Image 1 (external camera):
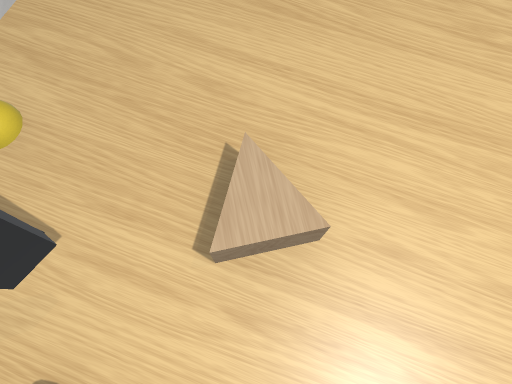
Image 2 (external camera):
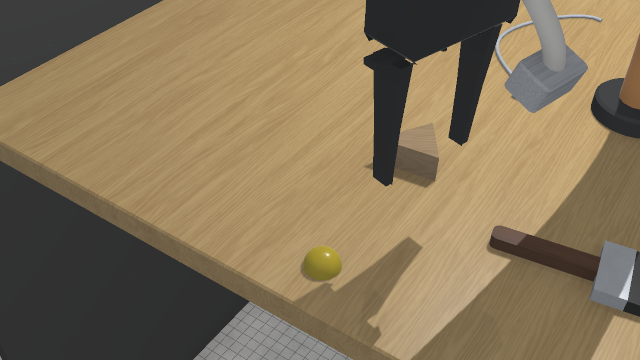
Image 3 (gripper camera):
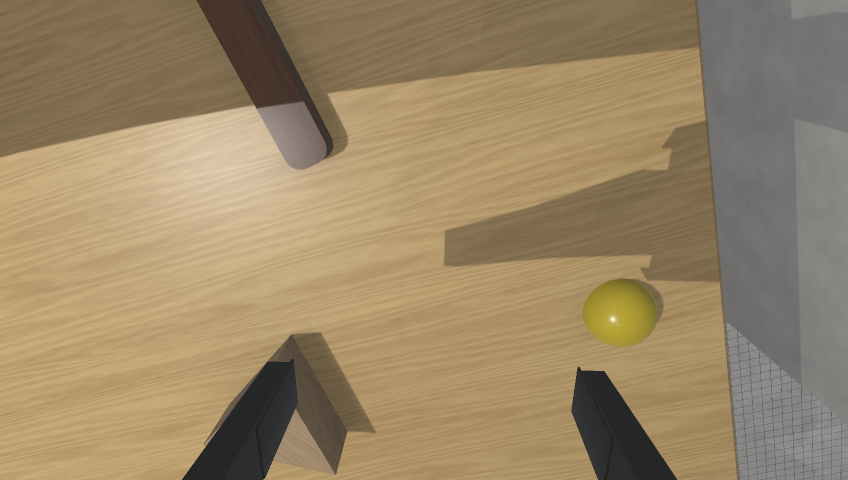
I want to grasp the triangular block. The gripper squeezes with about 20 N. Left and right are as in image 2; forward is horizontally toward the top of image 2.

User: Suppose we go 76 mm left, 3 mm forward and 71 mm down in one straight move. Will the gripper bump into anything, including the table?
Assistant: No
